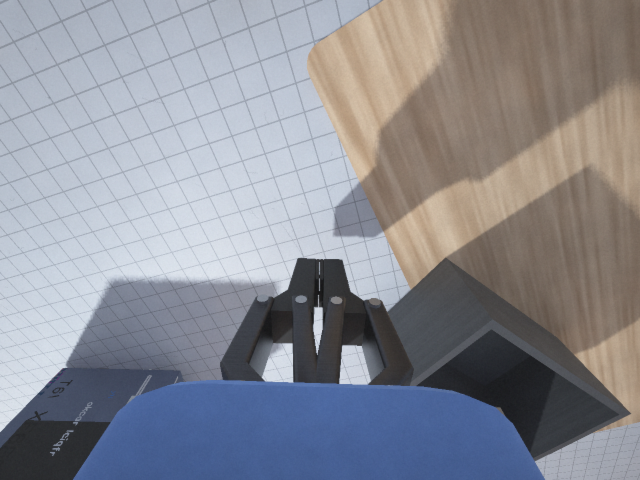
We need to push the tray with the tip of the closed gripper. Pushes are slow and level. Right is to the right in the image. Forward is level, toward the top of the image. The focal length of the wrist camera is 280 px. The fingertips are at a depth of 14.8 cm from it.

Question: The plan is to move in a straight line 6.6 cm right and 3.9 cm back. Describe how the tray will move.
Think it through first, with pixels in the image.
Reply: The push goes from [319, 272] to [430, 330].
In the image, it goes mostly right.
The center of mass is at [482, 356].
The push's line passes through the center of mass.
Pushing right, through the center of mass, slides it with almost no turn.
Answer: It slides along with almost no turn.
